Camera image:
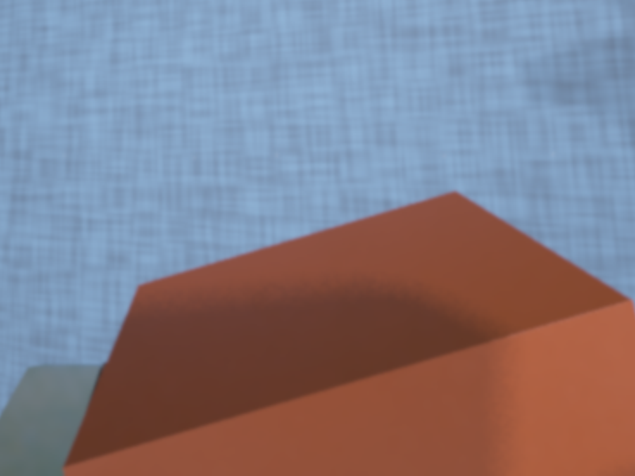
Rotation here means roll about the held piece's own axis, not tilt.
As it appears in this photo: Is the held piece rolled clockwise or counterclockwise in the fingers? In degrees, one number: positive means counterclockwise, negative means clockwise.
17

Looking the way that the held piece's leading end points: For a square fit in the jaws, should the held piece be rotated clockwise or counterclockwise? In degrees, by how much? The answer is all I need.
clockwise, 17 degrees
